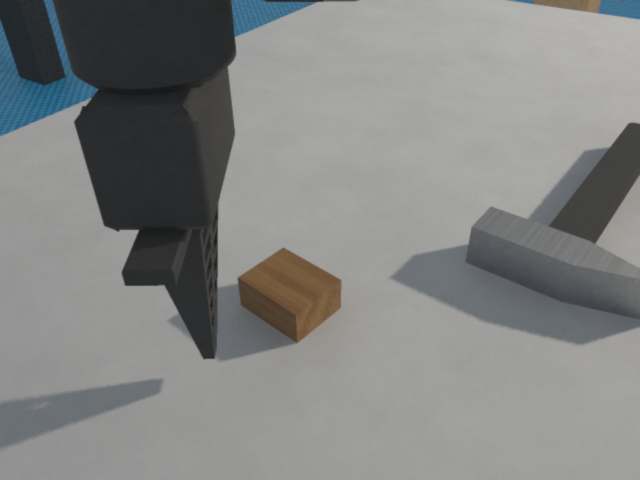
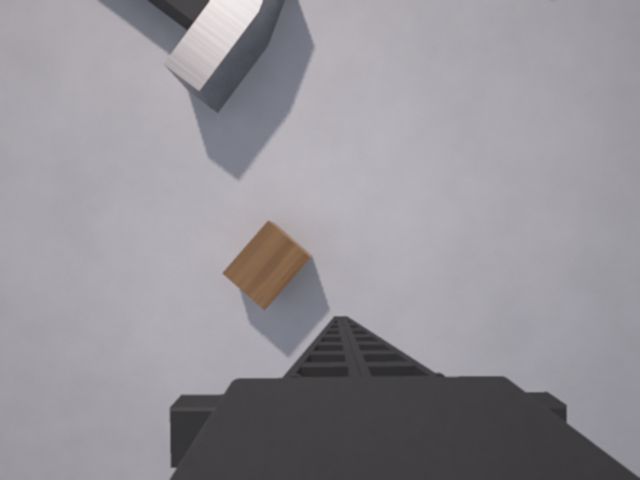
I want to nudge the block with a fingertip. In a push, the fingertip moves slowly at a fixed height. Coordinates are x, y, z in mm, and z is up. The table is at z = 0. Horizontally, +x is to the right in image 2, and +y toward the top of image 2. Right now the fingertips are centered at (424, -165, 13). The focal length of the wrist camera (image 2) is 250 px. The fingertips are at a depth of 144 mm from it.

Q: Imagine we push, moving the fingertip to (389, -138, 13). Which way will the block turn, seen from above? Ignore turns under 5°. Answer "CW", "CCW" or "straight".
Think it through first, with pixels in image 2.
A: The push goes from (340, 320) to (279, 273).
In image 2, it goes mostly left.
The center of mass is at (269, 263).
The push's line passes through the center of mass.
Pushing left, through the center of mass, slides it with almost no turn.
Answer: straight
